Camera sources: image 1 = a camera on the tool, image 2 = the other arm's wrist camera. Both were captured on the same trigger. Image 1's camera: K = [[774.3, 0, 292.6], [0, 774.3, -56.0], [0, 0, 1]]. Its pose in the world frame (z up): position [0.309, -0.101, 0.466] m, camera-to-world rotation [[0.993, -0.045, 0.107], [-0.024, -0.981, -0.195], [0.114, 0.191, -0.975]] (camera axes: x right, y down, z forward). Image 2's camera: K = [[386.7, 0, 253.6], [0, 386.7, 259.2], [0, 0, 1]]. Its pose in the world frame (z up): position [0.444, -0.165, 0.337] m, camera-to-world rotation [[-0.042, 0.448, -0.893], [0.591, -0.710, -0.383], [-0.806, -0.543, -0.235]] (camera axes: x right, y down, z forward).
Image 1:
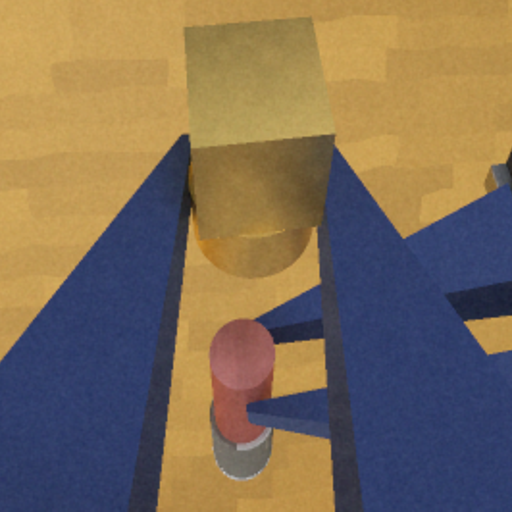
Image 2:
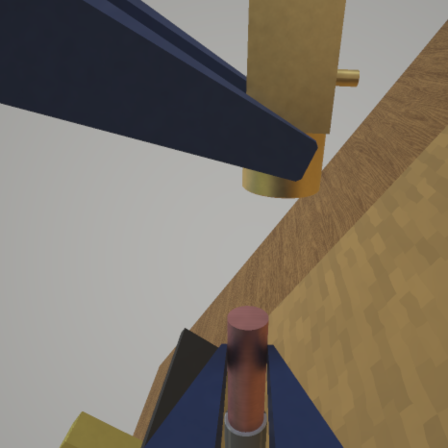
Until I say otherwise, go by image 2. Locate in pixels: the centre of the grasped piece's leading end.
(280, 186)

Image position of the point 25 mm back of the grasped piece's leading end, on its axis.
(286, 108)

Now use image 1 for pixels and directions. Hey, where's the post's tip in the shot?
(242, 353)

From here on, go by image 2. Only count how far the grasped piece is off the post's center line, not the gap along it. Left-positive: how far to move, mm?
10.3 mm

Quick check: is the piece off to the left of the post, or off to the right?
It's off to the right.

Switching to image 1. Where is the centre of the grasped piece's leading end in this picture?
(253, 218)

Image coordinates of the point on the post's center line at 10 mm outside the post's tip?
(242, 340)

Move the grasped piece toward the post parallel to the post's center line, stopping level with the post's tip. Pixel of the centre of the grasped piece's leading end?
(251, 310)

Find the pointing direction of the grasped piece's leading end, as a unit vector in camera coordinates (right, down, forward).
[-0.04, 0.71, 0.71]

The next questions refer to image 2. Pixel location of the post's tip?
(248, 317)

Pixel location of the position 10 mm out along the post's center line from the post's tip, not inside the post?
(248, 296)

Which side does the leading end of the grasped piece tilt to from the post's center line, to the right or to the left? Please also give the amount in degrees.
1° left

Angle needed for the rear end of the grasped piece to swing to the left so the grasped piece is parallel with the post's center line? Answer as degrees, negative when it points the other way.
1

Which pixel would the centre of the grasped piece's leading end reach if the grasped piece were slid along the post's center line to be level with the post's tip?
(272, 323)

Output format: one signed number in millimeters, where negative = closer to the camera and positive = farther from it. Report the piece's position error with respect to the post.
-3.2

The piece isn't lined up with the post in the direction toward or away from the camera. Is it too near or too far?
Too near

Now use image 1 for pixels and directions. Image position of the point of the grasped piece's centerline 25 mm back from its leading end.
(254, 160)
